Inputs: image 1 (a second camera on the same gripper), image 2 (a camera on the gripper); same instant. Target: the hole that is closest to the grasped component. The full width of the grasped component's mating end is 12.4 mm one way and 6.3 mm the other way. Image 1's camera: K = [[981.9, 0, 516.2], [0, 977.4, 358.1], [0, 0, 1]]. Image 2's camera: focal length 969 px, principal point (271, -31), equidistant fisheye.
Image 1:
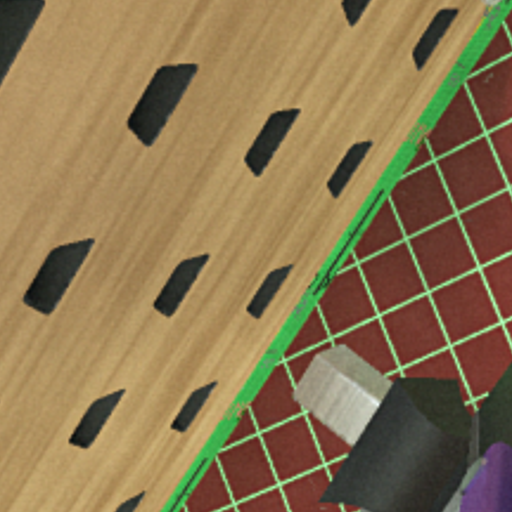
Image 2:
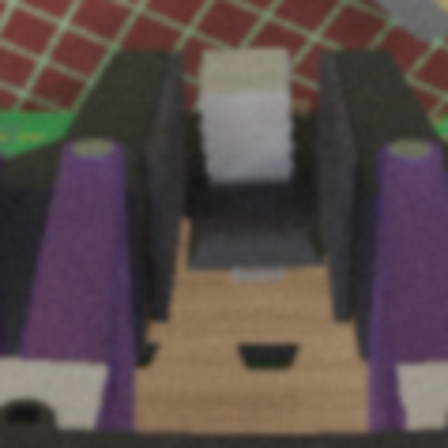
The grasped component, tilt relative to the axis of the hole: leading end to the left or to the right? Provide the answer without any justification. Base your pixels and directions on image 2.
right
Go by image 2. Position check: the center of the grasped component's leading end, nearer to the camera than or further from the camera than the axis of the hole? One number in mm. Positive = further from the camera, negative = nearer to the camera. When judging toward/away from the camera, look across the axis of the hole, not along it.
3
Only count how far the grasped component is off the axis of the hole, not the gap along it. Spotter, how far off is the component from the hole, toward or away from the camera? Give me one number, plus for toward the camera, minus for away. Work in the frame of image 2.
-3 mm
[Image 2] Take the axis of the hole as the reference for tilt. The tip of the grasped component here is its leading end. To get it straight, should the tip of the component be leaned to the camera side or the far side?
Lean it 5° to the camera side.
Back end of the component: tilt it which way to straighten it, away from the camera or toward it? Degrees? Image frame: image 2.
Away from the camera, 5°
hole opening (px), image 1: (178, 284)
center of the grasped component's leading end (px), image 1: (314, 374)
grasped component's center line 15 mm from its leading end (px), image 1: (382, 429)
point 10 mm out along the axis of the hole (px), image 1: (222, 321)
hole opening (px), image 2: (268, 356)
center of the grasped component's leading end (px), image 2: (258, 267)
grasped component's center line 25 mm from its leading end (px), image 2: (252, 187)
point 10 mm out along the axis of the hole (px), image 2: (268, 330)
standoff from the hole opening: 27 mm
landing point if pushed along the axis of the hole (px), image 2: (257, 345)
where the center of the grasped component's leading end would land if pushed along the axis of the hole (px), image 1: (195, 275)
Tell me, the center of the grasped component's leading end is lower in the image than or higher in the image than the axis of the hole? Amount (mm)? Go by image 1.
3 mm higher
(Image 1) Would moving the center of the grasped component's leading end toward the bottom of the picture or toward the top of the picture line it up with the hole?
down
